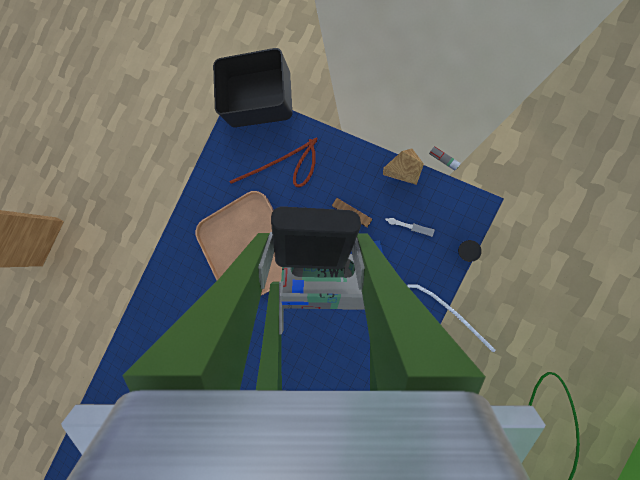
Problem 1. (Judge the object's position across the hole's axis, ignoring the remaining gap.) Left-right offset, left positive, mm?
9 mm
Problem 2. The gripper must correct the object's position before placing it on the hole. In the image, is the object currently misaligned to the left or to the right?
To the left
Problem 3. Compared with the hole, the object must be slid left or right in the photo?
Right
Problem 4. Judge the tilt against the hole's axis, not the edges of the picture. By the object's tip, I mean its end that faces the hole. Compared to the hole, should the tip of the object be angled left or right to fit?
Right.
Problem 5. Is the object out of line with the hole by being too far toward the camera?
Yes
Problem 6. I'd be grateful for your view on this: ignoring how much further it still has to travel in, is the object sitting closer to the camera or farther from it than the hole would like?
closer
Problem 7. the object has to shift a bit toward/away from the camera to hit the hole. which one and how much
away, 6 mm
